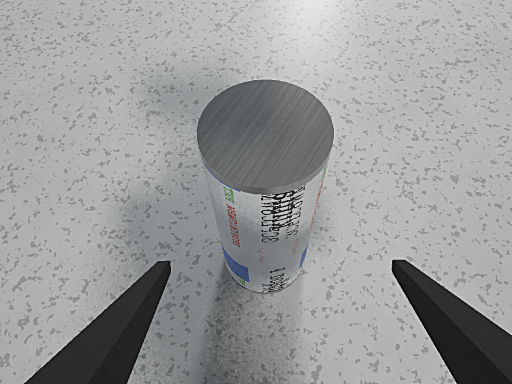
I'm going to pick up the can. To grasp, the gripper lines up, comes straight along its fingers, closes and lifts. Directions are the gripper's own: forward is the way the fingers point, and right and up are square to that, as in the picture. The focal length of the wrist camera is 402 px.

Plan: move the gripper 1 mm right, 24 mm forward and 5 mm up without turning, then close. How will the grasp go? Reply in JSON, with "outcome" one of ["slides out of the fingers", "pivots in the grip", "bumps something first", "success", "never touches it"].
{"outcome": "slides out of the fingers"}
